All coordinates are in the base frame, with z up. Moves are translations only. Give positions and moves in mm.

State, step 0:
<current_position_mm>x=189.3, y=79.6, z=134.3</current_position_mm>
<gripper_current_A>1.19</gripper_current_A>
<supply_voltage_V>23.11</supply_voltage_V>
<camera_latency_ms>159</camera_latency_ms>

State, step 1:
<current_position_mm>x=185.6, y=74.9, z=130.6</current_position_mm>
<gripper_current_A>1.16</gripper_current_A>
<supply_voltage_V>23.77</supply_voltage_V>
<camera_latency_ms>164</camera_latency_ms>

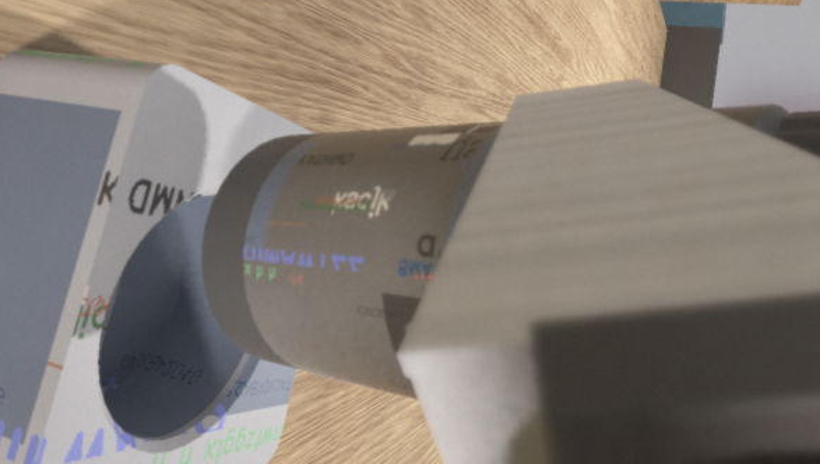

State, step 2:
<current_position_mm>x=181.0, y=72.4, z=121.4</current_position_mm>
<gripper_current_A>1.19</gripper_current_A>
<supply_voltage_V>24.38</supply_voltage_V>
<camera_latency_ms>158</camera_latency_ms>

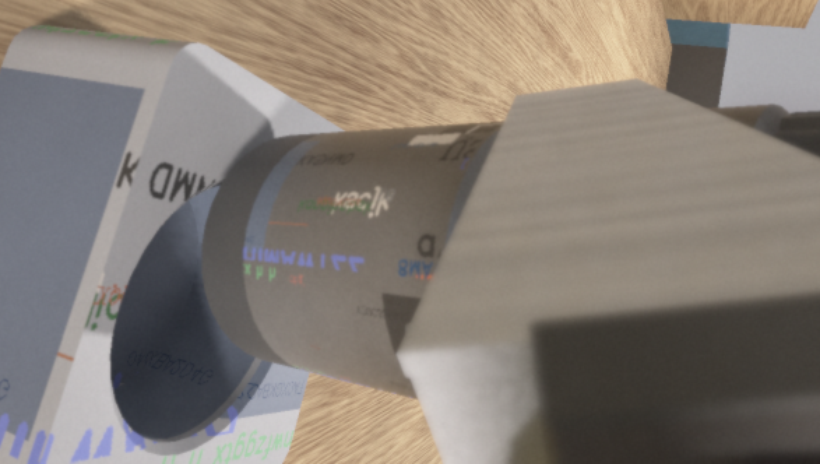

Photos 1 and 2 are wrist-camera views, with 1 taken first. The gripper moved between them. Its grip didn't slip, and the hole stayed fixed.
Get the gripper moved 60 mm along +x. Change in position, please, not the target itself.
x=60.0, y=0.0, z=0.0

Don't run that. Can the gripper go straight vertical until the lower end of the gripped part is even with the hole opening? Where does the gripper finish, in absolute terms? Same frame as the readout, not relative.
x=181.0, y=72.4, z=112.5
